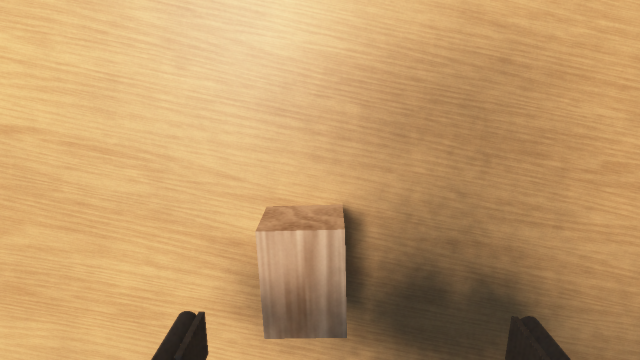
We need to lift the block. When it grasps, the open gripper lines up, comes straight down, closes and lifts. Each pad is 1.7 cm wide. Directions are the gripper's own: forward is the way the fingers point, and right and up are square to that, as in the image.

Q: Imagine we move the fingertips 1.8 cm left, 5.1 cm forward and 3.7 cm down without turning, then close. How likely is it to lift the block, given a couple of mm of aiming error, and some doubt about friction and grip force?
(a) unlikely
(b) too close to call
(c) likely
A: a

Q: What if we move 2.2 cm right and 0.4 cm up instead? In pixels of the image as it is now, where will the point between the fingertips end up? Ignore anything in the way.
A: (423, 326)

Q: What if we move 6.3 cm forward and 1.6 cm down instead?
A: (346, 281)

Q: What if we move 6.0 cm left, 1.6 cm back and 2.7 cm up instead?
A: (150, 287)
